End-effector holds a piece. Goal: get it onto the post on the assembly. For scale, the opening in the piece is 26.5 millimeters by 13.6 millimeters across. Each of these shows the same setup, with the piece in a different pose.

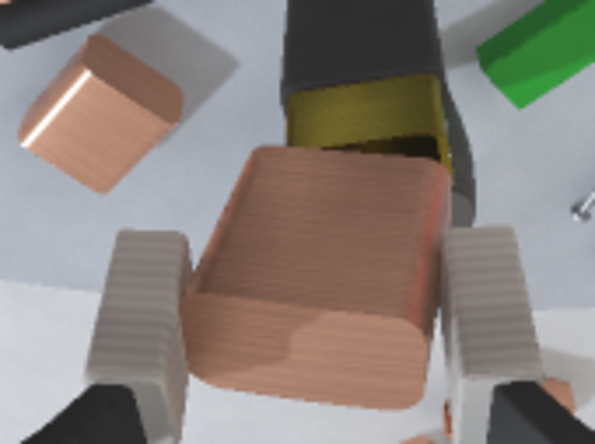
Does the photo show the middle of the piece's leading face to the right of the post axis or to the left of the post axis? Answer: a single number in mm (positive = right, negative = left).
-3.3
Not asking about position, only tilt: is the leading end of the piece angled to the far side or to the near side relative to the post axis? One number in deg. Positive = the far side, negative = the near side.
5
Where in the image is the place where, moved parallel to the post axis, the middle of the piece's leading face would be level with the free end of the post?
(347, 170)

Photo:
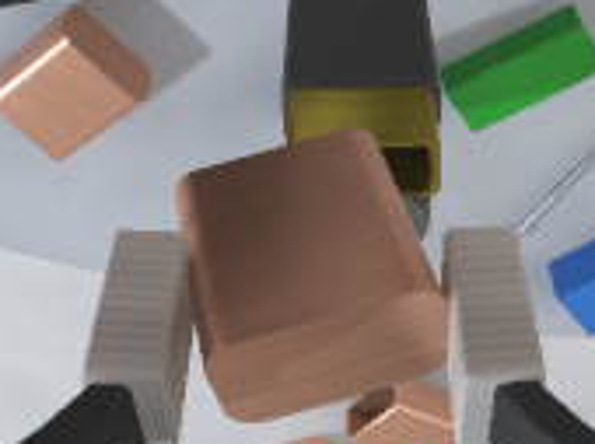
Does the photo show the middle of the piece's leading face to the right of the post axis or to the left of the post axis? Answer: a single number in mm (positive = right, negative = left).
-12.3
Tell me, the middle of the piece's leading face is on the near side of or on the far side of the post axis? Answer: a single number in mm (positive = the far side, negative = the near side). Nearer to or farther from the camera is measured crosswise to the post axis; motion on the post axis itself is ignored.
-7.3
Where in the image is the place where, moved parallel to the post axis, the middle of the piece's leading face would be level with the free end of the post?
(285, 135)

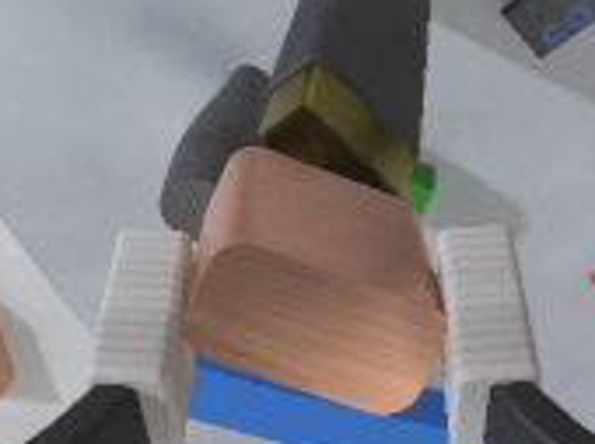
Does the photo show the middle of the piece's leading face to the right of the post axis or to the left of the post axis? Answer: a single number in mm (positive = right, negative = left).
-1.3
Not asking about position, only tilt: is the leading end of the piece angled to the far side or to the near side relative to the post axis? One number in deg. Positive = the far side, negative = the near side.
13
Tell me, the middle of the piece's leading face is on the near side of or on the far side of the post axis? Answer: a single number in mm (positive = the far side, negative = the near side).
1.8
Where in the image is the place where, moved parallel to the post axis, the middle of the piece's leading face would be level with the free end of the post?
(321, 181)
